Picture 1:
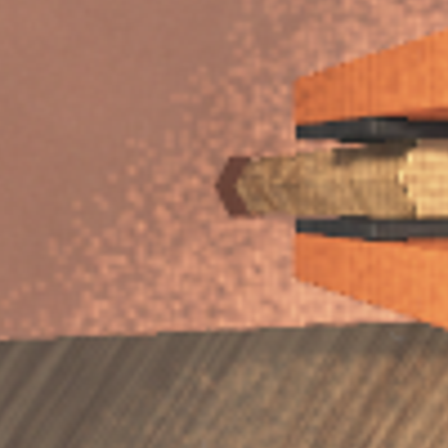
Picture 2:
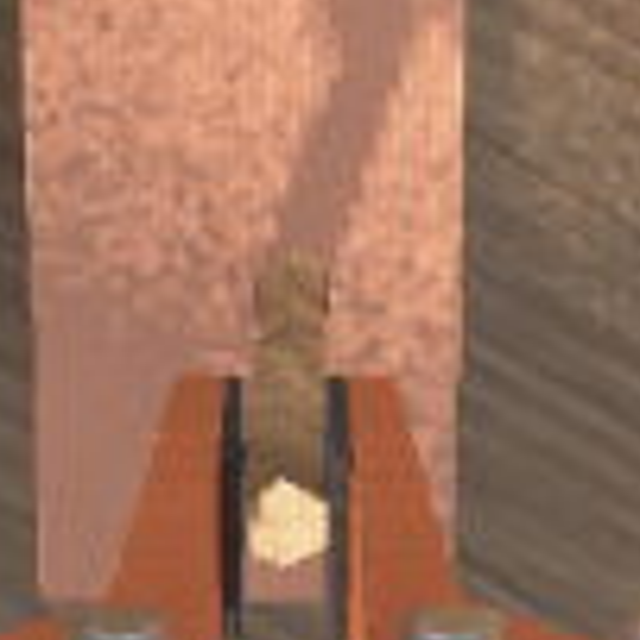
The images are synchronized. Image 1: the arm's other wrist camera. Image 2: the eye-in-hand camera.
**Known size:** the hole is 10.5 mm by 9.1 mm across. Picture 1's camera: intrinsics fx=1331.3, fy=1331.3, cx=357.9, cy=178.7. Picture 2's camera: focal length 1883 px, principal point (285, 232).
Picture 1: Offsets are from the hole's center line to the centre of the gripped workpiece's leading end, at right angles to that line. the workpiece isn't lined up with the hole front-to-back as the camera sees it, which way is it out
back, away from the camera
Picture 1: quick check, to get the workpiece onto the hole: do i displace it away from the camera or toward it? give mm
toward the camera, 1.9 mm
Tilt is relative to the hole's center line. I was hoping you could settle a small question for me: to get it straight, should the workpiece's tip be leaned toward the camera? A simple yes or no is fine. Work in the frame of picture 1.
Yes
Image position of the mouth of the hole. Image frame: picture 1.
(247, 186)
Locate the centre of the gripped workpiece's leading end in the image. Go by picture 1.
(264, 185)
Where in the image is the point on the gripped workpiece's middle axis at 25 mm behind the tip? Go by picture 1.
(314, 183)
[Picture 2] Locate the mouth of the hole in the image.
(293, 292)
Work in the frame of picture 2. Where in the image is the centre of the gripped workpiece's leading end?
(293, 282)
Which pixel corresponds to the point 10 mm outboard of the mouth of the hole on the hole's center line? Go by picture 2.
(293, 314)
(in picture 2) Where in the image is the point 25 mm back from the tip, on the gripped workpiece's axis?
(290, 353)
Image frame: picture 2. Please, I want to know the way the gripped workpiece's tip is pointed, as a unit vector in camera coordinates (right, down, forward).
[0.02, -0.30, 0.95]
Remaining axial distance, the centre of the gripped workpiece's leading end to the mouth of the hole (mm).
2.1 mm
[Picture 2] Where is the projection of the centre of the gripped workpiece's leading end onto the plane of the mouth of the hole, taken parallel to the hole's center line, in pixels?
(292, 277)
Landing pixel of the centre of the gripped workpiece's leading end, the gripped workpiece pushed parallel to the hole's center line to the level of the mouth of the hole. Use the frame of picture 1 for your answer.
(260, 185)
